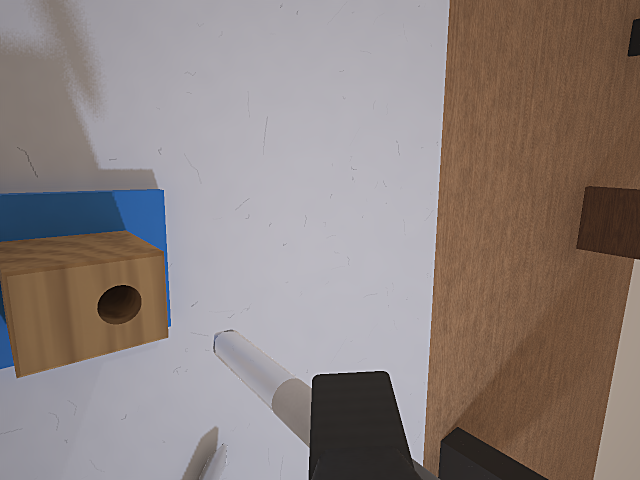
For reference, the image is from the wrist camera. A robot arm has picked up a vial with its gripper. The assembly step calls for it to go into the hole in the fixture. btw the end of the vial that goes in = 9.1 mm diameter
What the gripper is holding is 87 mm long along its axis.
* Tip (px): [217, 335]
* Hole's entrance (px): [120, 304]
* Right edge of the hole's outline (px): [141, 299]
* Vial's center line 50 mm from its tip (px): [306, 412]
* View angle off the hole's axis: 23°
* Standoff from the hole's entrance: 7.2 mm
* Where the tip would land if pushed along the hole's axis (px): [207, 327]
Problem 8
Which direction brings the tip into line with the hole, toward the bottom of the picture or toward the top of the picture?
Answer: Up
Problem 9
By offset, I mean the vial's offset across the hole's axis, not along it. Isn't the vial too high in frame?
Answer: No
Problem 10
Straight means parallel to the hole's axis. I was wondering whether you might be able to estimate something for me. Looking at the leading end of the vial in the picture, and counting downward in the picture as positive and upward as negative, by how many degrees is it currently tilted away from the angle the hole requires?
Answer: +3°
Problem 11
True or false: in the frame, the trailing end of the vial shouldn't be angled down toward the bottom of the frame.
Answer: False
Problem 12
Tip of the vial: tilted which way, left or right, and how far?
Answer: 4° to the right
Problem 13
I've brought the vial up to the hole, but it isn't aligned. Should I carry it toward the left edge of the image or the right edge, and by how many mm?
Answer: The left edge, 24.6 mm
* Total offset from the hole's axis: 28.7 mm
